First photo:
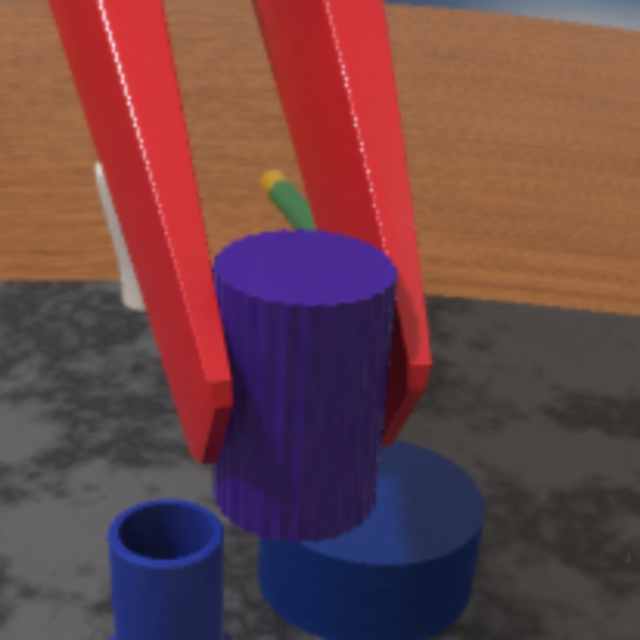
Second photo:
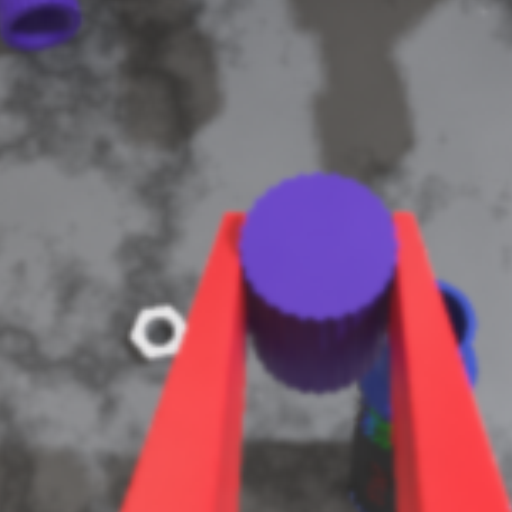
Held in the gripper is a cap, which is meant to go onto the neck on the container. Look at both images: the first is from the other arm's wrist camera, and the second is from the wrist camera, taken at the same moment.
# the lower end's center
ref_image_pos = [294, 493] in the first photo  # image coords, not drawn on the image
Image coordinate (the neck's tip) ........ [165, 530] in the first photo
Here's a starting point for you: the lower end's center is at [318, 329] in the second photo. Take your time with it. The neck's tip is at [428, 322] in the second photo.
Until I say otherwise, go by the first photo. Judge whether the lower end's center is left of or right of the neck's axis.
Right
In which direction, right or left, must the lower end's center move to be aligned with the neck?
Left
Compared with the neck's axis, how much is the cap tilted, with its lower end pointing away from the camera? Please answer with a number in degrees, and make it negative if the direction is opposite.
1
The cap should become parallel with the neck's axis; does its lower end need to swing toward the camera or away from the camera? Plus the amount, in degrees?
1 deg toward
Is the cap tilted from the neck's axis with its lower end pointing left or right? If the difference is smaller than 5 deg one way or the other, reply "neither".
neither
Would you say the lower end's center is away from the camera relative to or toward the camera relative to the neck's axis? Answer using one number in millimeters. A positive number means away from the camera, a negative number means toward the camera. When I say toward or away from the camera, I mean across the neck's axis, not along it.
5
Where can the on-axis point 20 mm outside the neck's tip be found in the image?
[160, 363]
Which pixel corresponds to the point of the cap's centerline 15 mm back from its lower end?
[300, 372]
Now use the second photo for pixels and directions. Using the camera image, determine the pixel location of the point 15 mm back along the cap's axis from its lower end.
[318, 285]
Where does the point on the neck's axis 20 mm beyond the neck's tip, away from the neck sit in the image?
[442, 264]
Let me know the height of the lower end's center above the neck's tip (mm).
2
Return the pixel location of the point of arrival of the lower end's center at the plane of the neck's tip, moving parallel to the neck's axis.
[318, 334]
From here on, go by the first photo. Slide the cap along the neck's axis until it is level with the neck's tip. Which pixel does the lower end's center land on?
[294, 507]
